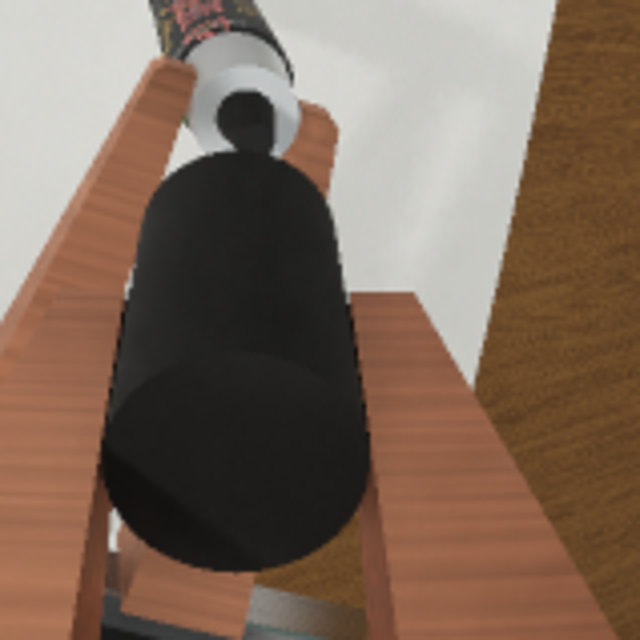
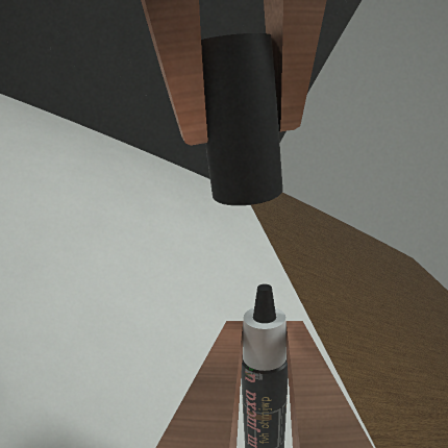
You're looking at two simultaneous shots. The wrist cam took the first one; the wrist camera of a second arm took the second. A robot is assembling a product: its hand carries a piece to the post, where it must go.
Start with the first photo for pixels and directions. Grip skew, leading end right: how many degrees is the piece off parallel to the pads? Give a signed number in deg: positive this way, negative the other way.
0

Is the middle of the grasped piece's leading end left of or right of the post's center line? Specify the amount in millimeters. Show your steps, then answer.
Leading end at [237, 239], post at [255, 142]
Gap along the axis ≈ 27.0 mm
Pushed straight on, it lands at [211, 151]
Its miss has a component of 44.3 px left
Scale that way ≈ 9.47 px/mm
Offset = 44.3 / 9.47 = 4.7 mm
=> Left, 4.7 mm

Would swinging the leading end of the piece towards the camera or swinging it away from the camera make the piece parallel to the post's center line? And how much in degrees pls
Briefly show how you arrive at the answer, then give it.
Leading end at [237, 239]
30 mm back along its center line: [236, 413]
If it were straight, that would be at [282, 391]
The difference has a component of 7.3 px away from the camera
At about 12.81 px/mm, that's 7.3 / 12.81 = 0.6 mm
Its rear end leans asin(0.6 / 30) = 1° that way, so its leading end points towards the camera
=> Away, 1°

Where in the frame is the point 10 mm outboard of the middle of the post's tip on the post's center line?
[267, 171]

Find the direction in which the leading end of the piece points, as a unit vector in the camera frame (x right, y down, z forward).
[0.01, -0.24, 0.97]

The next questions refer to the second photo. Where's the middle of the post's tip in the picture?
[264, 287]

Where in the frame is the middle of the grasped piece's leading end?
[247, 193]

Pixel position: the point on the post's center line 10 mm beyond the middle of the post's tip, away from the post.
[264, 254]

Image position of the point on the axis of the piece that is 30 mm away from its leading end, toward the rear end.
[235, 68]

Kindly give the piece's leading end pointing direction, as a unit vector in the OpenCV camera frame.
[0.08, 0.88, 0.46]

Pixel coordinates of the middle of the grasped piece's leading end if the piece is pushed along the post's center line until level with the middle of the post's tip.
[249, 291]
